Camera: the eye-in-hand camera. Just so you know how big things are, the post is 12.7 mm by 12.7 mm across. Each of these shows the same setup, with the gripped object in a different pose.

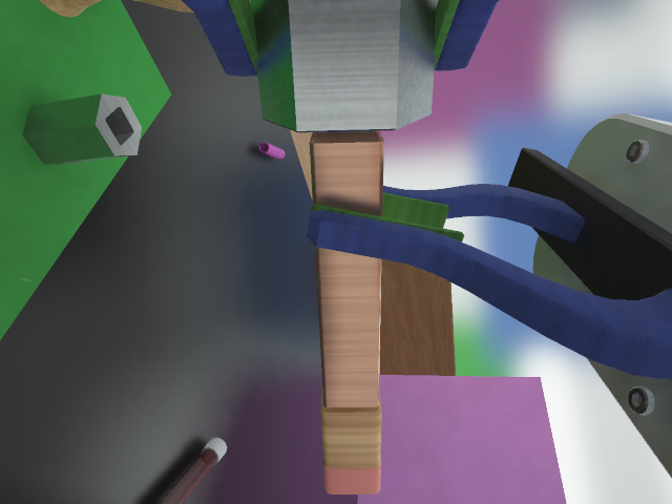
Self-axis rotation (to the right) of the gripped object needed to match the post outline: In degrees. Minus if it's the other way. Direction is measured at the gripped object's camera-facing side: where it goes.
0
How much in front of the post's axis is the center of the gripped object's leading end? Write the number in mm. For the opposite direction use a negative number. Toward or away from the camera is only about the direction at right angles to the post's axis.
0
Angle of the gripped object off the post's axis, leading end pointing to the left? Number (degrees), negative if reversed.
0
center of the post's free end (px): (346, 127)
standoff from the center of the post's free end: 2 mm

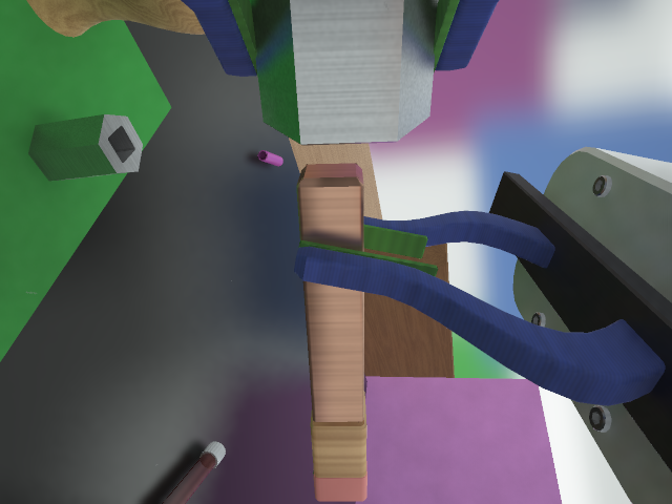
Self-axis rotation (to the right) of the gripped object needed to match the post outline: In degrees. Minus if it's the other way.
-1
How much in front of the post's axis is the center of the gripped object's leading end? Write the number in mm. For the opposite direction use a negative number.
3
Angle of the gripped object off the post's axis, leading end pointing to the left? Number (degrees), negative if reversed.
0
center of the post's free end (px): (330, 170)
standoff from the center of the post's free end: 10 mm

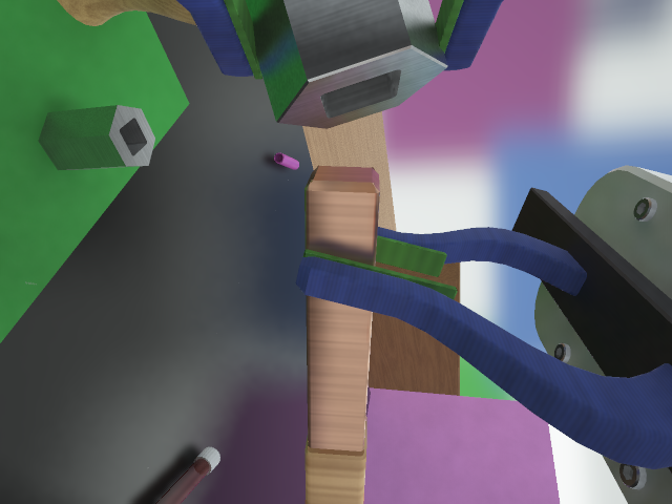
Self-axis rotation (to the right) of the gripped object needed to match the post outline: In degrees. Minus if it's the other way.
-3
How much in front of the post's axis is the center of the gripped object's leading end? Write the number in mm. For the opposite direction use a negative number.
-2
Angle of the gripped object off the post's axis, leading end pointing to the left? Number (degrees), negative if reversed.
-18
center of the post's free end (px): (344, 173)
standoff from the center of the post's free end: 13 mm

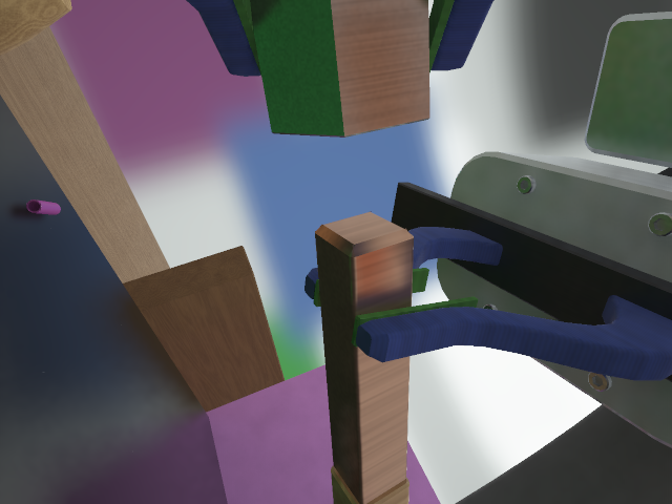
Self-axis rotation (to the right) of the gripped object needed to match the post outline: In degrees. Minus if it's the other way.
7
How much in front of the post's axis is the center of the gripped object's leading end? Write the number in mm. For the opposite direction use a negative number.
-12
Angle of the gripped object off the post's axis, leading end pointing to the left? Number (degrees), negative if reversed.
-3
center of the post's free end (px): (362, 226)
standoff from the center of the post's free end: 16 mm

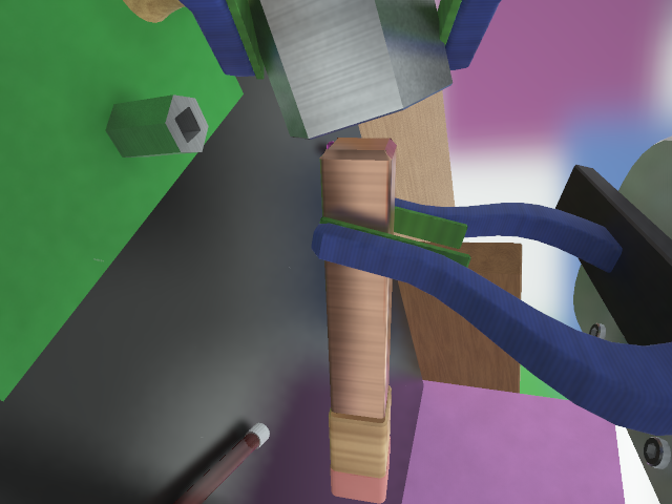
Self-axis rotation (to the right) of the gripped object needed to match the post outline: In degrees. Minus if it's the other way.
0
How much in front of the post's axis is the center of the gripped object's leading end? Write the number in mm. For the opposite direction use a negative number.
1
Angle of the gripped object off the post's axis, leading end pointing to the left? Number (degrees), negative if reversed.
-17
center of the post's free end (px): (360, 143)
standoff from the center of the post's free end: 6 mm

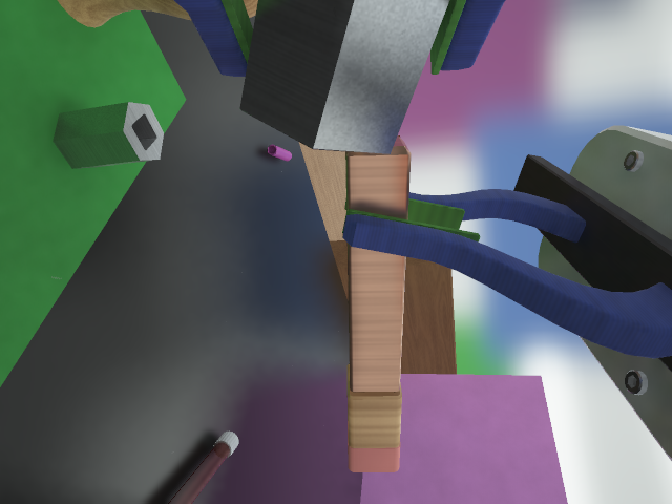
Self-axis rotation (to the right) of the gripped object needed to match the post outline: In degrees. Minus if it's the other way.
30
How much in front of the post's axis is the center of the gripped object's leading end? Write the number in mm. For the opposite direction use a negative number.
9
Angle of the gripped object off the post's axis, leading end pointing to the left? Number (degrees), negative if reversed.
18
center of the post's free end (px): (376, 141)
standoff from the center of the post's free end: 6 mm
